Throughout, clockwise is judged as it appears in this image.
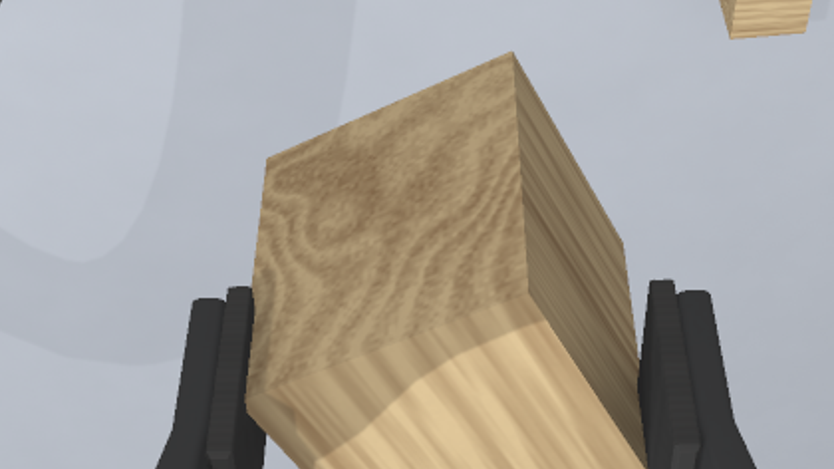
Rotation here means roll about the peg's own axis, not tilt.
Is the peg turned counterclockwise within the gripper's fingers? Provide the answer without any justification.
Yes
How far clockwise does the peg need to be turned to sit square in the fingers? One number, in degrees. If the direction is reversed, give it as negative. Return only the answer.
27
